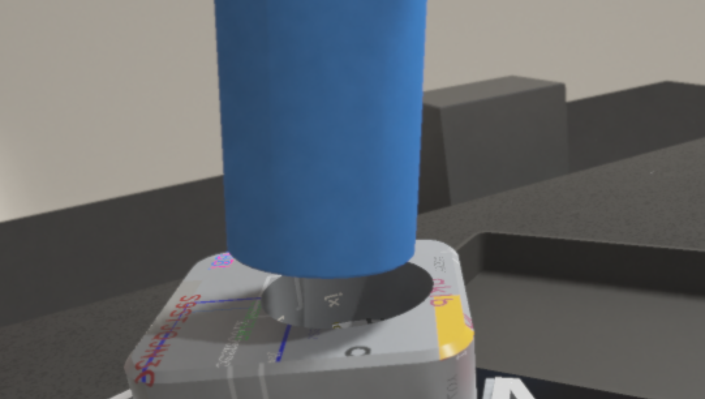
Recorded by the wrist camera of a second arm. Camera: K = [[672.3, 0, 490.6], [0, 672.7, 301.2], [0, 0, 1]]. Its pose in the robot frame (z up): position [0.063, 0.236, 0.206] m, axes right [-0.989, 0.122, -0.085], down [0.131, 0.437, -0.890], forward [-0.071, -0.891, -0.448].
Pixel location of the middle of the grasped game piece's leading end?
[324, 250]
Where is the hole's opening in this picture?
[348, 288]
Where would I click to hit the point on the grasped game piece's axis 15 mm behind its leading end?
[323, 138]
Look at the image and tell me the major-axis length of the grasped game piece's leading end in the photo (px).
179
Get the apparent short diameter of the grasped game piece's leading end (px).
51
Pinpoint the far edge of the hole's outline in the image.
[343, 257]
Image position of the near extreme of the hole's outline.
[355, 326]
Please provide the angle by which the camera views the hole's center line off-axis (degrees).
66
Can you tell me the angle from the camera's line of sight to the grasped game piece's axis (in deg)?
73
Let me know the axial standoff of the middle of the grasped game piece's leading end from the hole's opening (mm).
8.3
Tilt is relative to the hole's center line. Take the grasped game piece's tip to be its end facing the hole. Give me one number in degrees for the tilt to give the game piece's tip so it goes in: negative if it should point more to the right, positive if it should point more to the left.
-7°
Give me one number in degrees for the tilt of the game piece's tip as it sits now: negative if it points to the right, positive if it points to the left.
+7°
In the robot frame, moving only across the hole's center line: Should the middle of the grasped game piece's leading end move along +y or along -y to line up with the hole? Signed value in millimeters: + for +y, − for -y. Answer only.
-5.1
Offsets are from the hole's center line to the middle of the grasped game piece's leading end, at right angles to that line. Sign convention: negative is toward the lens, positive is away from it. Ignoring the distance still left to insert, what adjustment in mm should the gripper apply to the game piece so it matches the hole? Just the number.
4.8
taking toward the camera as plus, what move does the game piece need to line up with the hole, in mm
-4.8 mm
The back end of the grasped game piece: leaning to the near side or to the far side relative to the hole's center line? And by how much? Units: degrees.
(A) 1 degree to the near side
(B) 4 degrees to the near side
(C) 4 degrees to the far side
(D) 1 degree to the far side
C
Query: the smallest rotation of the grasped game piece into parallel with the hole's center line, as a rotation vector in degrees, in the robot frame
[-4, 7, 0]
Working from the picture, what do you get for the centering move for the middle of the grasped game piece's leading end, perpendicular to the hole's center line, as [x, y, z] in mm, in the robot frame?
[-2.1, -5.1, -0.2]
